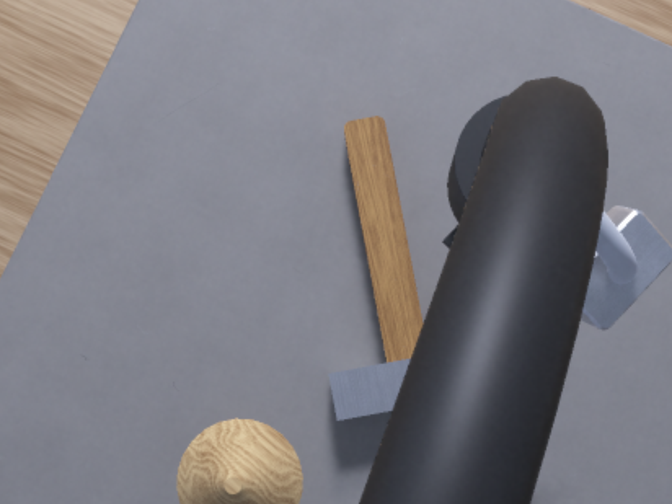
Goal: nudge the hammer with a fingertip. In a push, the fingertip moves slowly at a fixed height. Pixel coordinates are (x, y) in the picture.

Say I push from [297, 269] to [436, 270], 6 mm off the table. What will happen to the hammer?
It slides, and turns clockwise by about 35° (seen from above).
